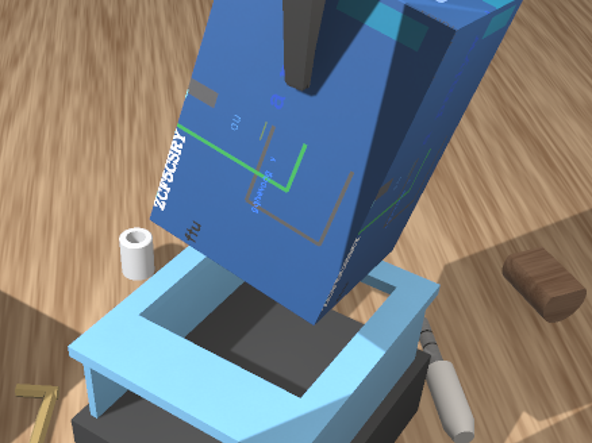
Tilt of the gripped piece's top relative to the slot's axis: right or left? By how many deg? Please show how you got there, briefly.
Lower end at [277, 236]
50 mm back along its center line: [336, 93]
If it were straight, that would be at [286, 91]
The difference has a component of 50.4 px right
At about 3.63 px/mm, that's 50.4 / 3.63 = 13.9 mm
Its top leans asin(13.9 / 50) = 16° that way, so its lower end points left
Answer: Right, 16°

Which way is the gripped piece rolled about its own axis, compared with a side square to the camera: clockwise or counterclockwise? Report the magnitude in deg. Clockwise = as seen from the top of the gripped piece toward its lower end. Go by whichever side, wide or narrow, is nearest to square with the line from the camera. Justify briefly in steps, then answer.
Across its lower end, its midline runs from [202, 190] to [356, 285]
Square to the camera, that would run from [190, 201] to [364, 272]
So it's rolled about 18° clockwise
Answer: Clockwise, 18°

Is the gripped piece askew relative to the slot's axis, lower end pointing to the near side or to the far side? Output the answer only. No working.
Near side

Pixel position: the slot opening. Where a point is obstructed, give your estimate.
[270, 300]

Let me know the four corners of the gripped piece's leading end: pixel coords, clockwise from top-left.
[149, 220], [247, 164], [392, 251], [313, 326]

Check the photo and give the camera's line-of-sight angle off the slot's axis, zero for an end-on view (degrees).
48°

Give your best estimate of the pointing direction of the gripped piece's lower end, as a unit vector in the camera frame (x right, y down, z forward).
[-0.30, 0.73, 0.61]

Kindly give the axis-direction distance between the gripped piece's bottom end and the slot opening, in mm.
29.7 mm

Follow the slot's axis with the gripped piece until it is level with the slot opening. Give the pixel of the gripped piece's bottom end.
[272, 306]
